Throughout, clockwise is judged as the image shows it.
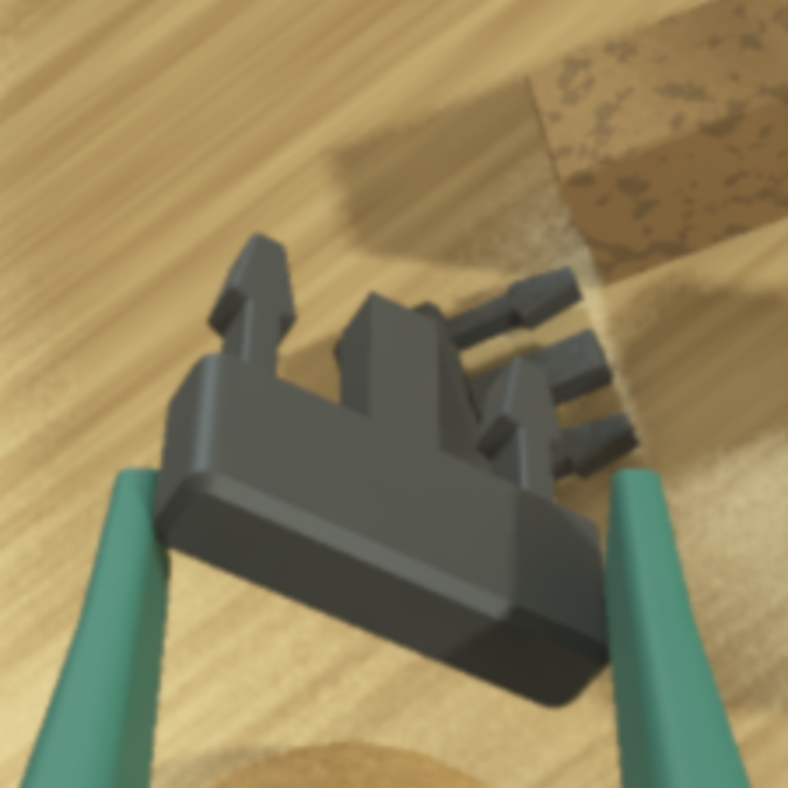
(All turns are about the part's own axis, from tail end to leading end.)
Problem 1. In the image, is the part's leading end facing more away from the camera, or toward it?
Away
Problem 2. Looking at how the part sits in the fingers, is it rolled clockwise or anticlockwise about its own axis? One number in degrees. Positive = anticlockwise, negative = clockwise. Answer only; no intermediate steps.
-30
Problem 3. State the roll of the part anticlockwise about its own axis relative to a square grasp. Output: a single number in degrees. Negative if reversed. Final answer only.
-30
